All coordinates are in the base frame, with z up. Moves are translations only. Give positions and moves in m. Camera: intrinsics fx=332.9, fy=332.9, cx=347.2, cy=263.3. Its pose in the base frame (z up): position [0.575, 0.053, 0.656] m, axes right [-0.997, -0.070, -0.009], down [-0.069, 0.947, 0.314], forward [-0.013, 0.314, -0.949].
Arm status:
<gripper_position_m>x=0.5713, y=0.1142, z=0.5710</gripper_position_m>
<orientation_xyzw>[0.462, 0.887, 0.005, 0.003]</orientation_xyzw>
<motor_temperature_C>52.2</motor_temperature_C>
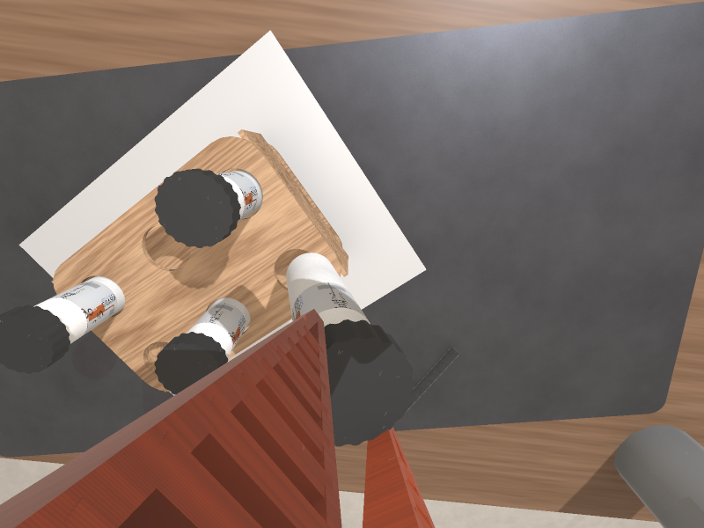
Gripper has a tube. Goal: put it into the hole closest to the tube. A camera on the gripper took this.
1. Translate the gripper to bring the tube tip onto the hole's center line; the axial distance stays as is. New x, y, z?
x=0.5821, y=0.1216, z=0.5710

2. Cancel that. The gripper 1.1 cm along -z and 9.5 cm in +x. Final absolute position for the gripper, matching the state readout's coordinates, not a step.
x=0.6663, y=0.1142, z=0.5600
